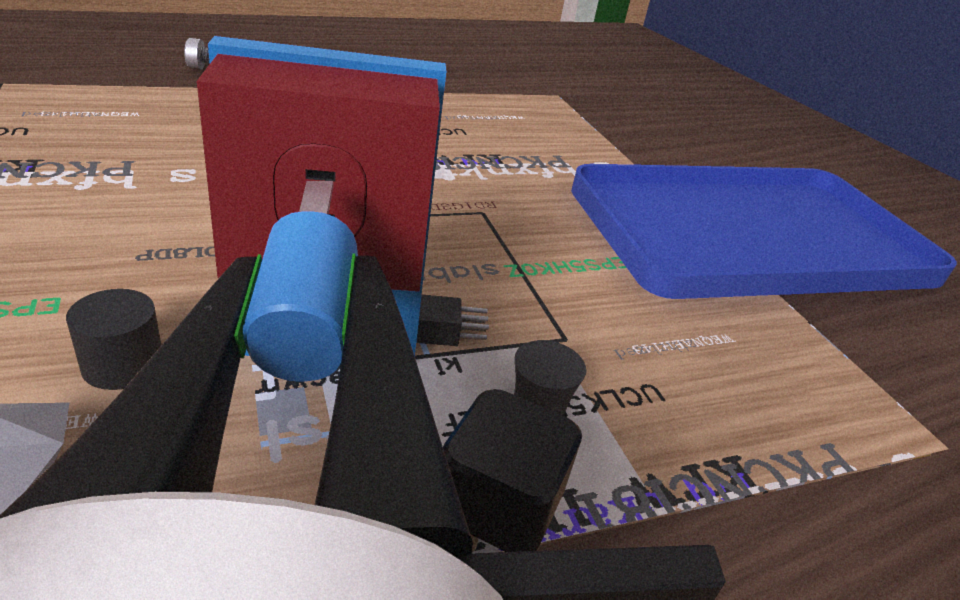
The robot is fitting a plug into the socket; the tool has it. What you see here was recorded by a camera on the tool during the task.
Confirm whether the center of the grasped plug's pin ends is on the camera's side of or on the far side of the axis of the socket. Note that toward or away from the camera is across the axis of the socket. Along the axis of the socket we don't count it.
camera's side
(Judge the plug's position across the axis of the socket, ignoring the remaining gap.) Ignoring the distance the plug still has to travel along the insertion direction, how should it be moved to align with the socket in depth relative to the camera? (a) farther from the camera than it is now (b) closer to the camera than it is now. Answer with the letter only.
a
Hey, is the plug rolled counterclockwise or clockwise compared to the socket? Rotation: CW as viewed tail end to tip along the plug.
counterclockwise
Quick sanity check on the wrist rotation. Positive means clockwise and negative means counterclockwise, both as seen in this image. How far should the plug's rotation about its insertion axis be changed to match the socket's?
7°
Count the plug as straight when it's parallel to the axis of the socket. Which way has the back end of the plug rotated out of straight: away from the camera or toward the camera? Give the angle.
Away from the camera, 7°
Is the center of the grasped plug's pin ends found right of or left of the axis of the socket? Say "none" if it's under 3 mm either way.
none
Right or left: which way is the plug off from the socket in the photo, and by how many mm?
Right, 1.2 mm
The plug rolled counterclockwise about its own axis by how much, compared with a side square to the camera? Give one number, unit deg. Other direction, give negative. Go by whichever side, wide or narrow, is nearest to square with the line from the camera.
16
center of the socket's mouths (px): (320, 197)
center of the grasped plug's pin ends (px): (323, 204)
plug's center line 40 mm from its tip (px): (301, 316)
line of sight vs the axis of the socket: 29 degrees
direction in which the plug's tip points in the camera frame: [-0.05, -0.68, 0.73]
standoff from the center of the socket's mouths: 11.0 mm
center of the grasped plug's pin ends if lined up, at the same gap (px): (315, 217)
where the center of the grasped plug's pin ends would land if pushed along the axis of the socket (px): (328, 184)
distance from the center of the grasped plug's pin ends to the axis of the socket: 4.5 mm
